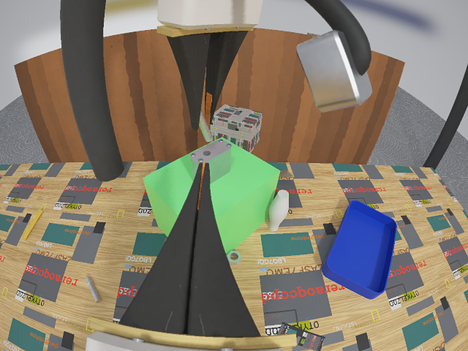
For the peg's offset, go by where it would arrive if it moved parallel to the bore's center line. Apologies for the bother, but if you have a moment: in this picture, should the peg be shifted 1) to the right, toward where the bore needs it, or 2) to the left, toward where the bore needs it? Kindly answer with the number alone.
2

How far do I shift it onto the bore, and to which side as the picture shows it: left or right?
3 mm to the left

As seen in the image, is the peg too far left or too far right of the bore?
Too far right

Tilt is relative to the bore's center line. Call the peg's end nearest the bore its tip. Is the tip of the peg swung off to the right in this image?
Yes.

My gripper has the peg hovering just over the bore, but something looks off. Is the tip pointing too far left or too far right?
Too far right.

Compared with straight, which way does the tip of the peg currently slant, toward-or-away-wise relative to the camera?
Away from the camera

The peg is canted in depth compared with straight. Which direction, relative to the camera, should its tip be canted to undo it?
Toward the camera
